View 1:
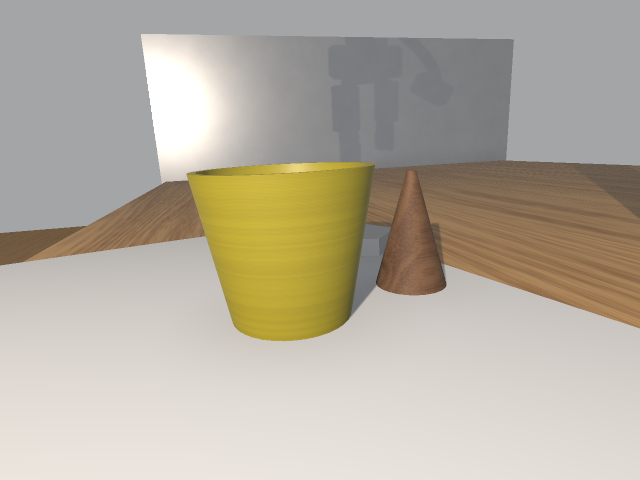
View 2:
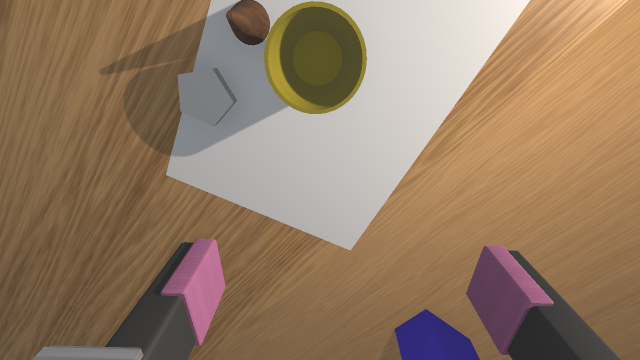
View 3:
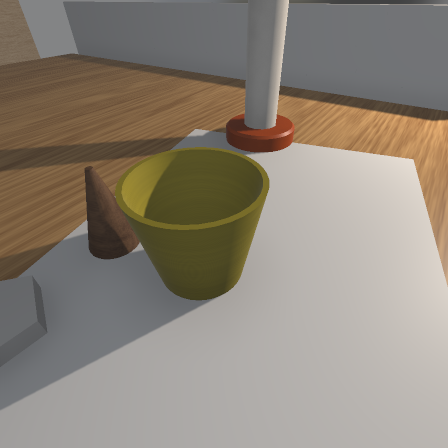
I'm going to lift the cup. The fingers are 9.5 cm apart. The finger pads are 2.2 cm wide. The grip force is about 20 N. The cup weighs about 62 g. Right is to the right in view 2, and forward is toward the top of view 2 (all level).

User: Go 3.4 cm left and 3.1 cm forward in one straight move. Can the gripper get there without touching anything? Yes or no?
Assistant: Yes
